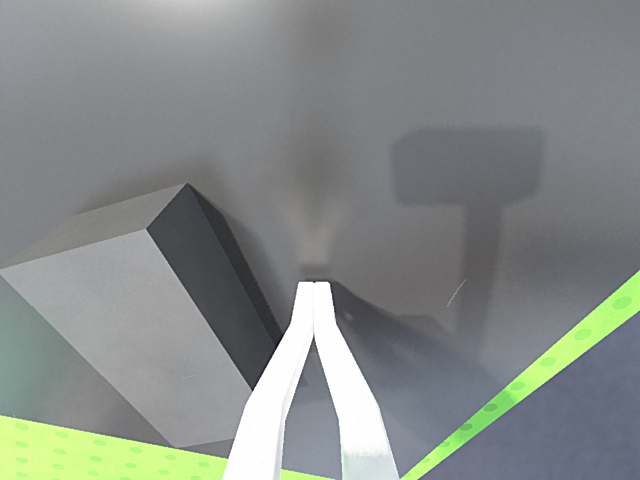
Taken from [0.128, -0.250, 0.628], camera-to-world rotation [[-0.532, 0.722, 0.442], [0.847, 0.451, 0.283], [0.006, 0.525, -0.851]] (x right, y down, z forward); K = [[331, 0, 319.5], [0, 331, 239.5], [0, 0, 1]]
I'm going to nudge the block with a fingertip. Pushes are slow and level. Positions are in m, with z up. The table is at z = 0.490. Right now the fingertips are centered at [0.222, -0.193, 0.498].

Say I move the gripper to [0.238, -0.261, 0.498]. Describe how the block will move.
It slides, and turns counterclockwise by about 25° (seen from above).
